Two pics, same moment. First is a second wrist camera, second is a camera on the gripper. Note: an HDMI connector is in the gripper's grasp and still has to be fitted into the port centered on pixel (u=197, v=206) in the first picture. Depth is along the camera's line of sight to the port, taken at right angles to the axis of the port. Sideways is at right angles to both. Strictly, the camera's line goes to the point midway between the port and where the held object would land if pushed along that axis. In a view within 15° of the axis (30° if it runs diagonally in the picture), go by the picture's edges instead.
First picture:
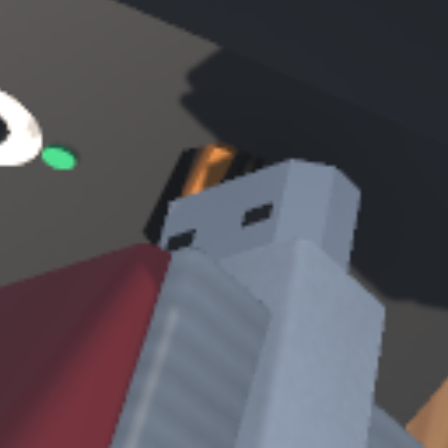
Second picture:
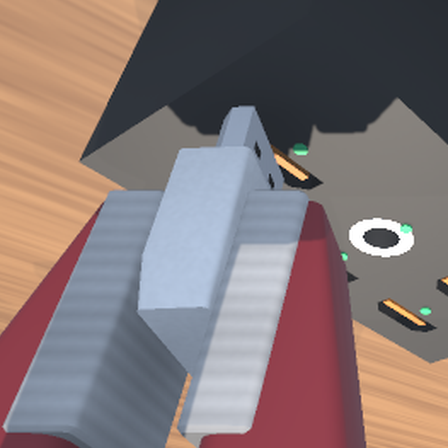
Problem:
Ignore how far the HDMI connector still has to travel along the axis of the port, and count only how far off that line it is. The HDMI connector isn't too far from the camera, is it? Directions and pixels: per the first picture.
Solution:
No, it isn't.
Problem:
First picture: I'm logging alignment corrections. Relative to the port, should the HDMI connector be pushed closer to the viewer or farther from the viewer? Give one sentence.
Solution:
It should be pushed farther from the viewer.
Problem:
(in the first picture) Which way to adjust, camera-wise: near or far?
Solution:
Far.
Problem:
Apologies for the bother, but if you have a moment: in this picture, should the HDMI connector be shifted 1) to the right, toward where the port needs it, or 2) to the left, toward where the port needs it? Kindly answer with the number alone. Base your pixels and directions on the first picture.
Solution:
2
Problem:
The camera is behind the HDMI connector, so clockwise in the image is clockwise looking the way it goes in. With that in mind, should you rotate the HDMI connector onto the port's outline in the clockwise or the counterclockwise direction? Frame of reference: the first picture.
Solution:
Rotate it in the counterclockwise direction.
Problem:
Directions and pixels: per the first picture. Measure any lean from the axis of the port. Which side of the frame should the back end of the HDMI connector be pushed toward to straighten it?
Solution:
Left
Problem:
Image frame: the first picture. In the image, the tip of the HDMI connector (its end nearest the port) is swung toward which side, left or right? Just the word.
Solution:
left
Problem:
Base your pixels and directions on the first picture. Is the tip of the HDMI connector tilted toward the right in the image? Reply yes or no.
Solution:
no
